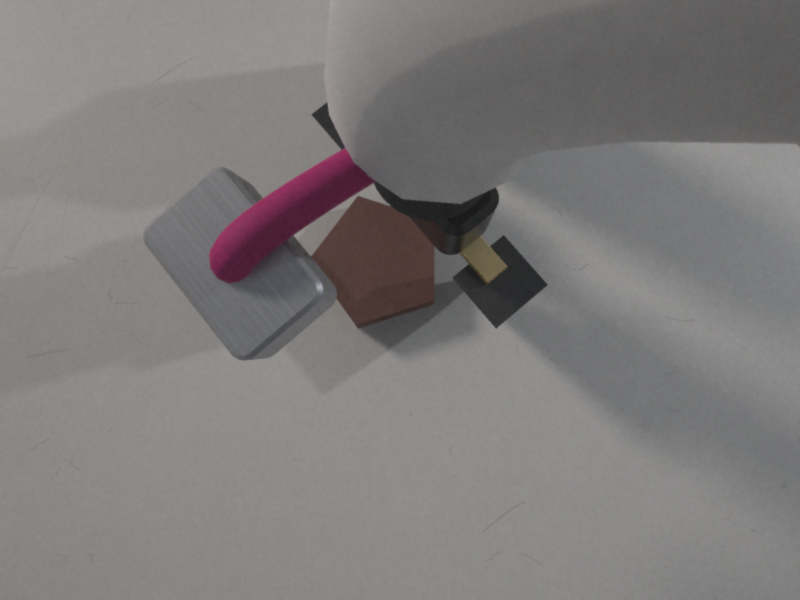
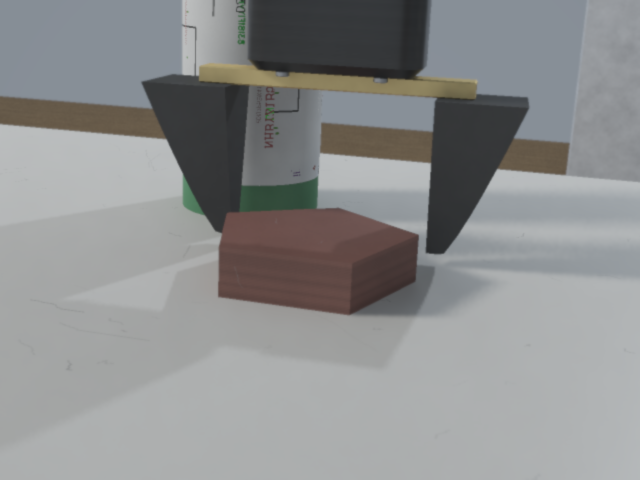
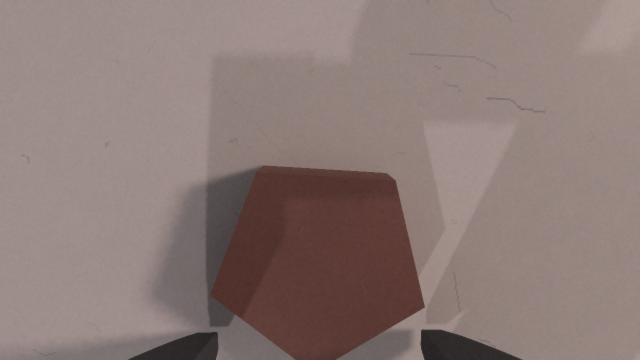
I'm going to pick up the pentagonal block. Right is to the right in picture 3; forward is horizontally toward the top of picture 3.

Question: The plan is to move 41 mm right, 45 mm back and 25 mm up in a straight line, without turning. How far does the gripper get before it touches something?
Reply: About 28 mm
